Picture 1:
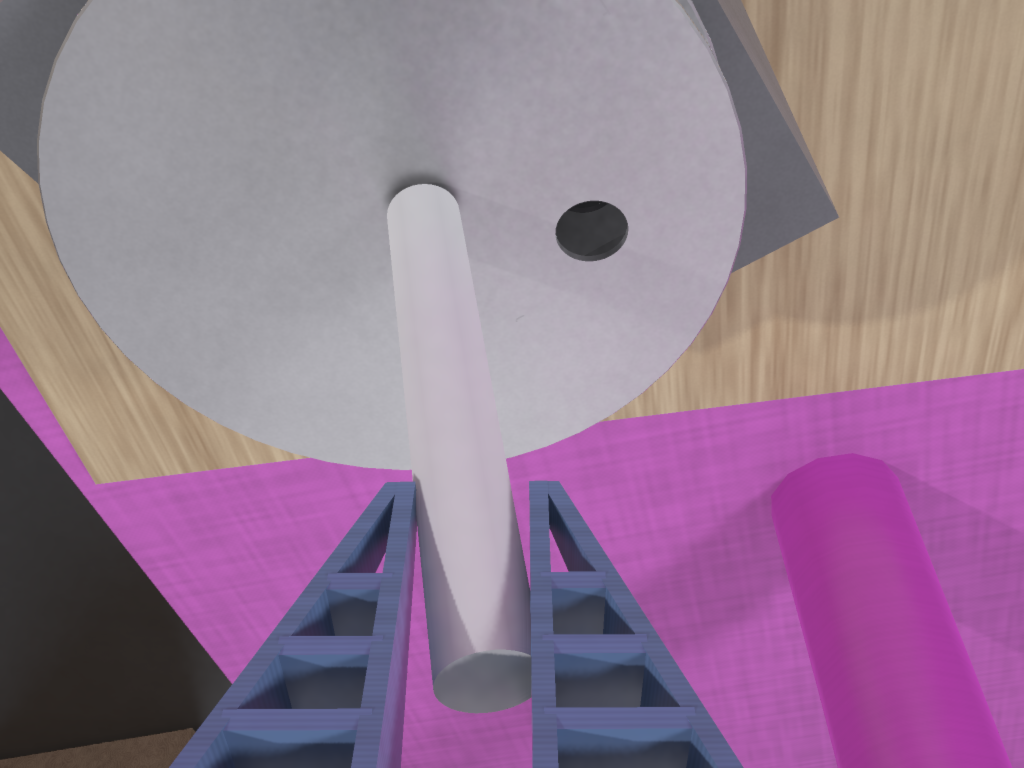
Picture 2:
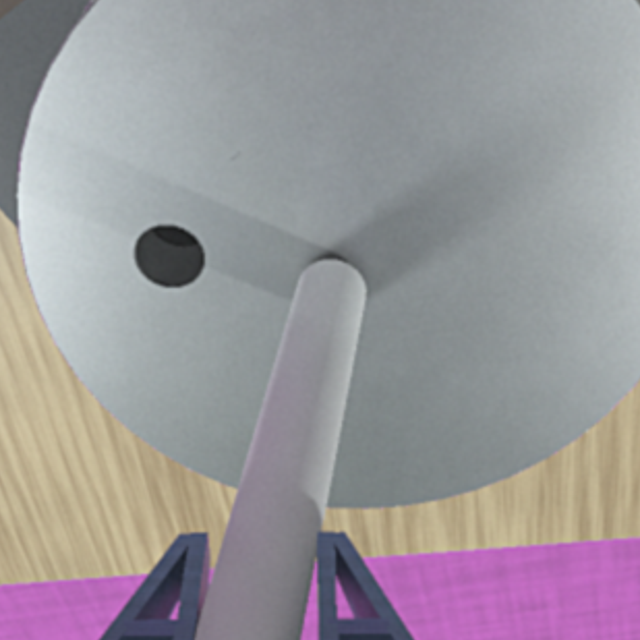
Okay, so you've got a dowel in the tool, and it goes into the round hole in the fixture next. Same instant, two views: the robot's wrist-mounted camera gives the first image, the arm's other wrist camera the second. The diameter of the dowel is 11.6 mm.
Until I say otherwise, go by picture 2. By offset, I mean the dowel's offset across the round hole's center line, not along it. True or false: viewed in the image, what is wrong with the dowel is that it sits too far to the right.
True

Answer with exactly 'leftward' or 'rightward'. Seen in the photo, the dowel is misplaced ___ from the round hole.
rightward

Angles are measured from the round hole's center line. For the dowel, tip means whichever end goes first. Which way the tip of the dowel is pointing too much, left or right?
It points too much to the right.

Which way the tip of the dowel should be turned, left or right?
It should be turned to the left.
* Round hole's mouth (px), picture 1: (591, 231)
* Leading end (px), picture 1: (423, 215)
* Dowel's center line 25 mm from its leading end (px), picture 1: (437, 313)
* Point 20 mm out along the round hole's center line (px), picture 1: (603, 307)
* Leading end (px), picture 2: (331, 290)
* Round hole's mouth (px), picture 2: (169, 256)
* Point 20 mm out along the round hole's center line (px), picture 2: (151, 320)
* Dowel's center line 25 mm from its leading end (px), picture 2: (311, 374)
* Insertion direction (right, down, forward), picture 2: [0.04, -0.63, 0.78]
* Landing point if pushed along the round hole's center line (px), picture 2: (331, 285)
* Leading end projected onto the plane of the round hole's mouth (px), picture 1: (423, 209)

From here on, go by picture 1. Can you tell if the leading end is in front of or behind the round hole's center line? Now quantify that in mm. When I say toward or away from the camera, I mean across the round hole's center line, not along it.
6.0 mm in front
